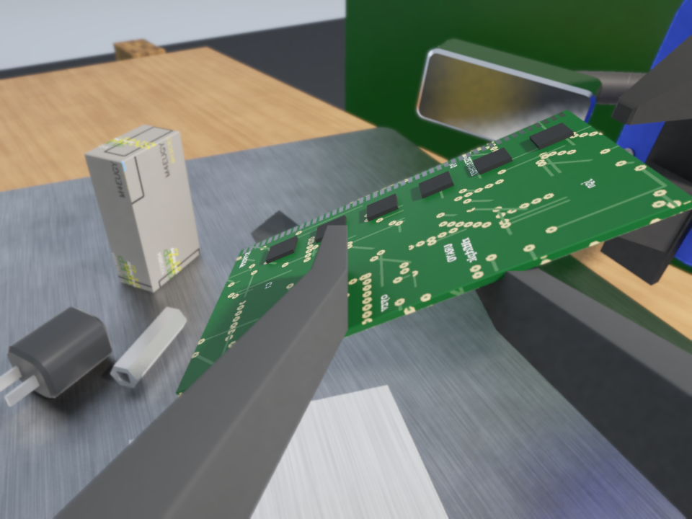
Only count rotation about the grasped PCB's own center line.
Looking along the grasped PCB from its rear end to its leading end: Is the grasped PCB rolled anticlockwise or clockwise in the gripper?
Anticlockwise
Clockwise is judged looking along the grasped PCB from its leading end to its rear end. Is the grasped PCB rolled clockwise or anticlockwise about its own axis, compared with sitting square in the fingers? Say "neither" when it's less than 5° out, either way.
Clockwise
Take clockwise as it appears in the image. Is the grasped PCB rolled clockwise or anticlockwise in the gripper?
Anticlockwise
